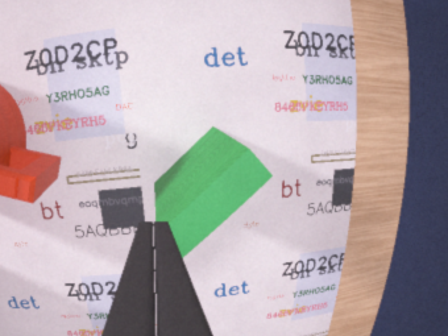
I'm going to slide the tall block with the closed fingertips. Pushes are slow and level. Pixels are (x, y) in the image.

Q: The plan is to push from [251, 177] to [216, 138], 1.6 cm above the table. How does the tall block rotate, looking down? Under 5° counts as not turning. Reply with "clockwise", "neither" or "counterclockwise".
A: counterclockwise
